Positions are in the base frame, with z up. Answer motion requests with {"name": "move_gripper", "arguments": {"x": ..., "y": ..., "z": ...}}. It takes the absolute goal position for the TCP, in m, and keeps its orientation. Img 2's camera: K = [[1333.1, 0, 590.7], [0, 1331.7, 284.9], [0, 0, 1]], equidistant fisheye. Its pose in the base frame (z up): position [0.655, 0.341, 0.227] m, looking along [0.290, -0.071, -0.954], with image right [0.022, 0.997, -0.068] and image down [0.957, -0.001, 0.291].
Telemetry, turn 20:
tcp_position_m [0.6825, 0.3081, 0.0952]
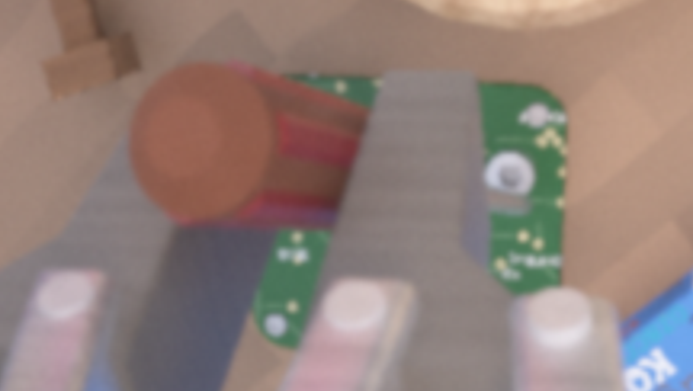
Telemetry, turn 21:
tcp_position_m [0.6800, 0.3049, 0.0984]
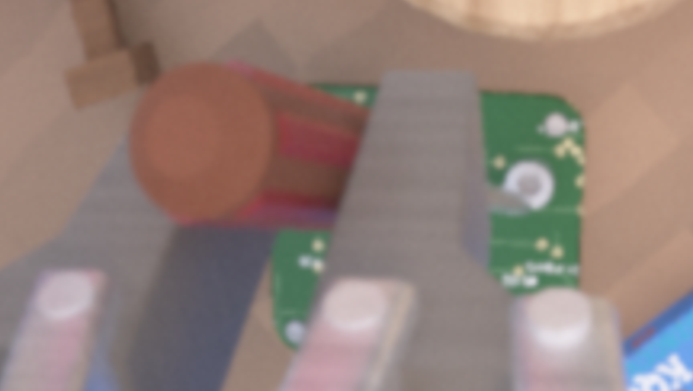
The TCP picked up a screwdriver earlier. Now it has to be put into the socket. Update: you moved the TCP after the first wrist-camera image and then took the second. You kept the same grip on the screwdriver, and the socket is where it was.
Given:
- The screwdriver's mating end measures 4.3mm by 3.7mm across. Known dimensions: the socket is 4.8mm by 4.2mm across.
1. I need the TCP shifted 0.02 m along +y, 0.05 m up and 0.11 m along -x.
{"name": "move_gripper", "arguments": {"x": 0.5700, "y": 0.3249, "z": 0.1484}}
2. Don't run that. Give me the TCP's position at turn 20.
[0.6825, 0.3081, 0.0952]
